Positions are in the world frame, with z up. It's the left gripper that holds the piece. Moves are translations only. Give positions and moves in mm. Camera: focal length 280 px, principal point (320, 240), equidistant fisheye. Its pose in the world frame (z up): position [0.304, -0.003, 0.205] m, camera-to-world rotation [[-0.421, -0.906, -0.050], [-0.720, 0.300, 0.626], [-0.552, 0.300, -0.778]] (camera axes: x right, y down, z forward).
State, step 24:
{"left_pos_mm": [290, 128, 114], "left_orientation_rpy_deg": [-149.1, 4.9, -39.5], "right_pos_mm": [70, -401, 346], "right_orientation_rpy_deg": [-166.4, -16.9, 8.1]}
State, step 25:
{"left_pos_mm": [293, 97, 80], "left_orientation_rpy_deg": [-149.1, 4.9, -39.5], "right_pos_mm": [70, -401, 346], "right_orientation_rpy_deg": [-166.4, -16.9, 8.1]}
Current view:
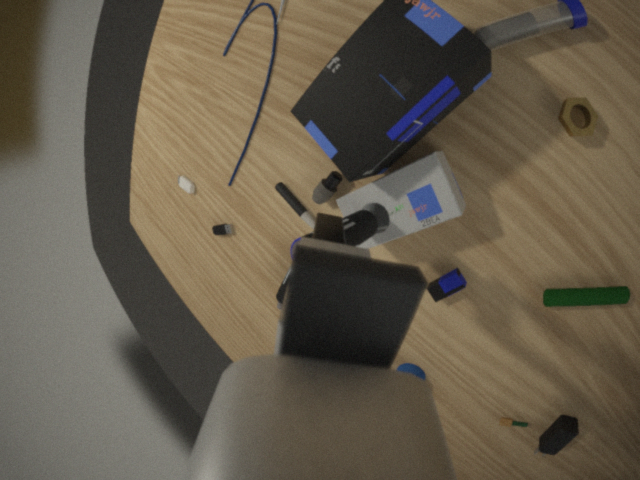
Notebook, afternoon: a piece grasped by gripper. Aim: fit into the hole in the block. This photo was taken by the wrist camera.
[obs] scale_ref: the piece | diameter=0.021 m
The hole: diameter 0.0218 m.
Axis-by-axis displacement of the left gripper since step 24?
[3, -31, -34]
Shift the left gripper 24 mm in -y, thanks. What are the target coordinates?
[293, 73, 80]
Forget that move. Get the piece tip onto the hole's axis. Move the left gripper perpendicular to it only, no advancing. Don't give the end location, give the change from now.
[1, -5, 0]
